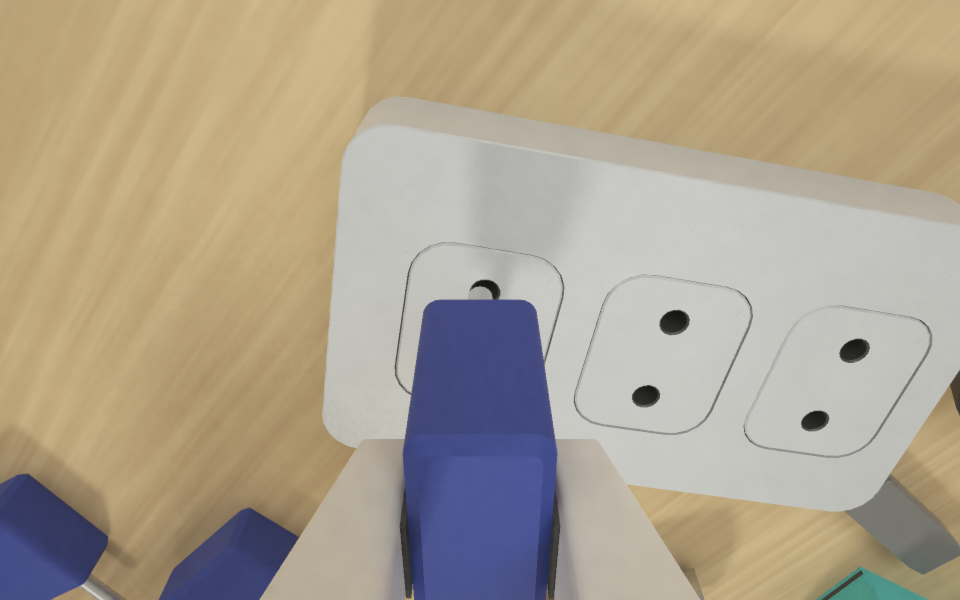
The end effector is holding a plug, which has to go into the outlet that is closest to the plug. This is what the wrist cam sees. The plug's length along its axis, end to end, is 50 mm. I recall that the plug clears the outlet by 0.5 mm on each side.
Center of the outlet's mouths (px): [476, 333]
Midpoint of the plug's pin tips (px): [480, 340]
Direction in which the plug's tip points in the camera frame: [0.00, -0.50, 0.87]
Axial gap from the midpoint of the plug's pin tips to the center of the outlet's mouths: 0.96 cm
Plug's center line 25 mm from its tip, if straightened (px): [480, 430]
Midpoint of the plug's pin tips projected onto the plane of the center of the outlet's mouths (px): [480, 313]

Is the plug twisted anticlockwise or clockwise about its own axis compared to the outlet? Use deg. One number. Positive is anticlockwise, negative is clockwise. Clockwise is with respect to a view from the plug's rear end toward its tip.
10

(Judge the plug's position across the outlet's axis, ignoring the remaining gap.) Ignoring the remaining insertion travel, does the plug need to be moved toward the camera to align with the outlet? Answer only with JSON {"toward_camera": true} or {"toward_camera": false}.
{"toward_camera": false}

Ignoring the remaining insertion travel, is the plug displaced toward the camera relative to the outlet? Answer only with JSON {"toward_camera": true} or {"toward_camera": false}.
{"toward_camera": true}

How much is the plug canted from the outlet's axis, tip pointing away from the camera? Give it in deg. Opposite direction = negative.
0
